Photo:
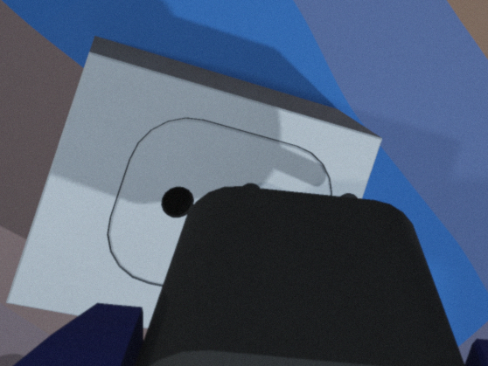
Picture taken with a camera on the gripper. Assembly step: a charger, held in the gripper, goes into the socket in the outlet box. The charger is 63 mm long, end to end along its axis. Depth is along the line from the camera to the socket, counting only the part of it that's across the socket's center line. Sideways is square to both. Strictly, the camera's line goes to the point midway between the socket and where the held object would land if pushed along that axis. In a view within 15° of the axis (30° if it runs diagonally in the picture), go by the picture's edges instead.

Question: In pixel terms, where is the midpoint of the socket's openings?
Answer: (224, 213)

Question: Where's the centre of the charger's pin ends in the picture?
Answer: (299, 197)

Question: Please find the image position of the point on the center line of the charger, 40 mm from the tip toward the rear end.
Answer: (301, 321)

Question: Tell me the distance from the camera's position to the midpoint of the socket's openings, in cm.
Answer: 13.9 cm

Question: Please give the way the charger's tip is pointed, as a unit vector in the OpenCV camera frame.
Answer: [-0.02, -0.20, 0.98]

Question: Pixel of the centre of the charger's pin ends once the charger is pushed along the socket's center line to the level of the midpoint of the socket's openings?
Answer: (293, 190)

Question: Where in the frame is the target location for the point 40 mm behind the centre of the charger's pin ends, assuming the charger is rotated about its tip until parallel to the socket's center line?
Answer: (373, 291)

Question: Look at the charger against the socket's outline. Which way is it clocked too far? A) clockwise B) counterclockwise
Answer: B

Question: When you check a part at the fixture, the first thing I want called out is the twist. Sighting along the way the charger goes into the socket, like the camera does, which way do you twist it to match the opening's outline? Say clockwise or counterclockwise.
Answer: clockwise

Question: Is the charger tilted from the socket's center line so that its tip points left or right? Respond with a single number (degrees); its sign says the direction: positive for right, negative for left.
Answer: 15

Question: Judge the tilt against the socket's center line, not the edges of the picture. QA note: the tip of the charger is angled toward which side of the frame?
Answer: Right
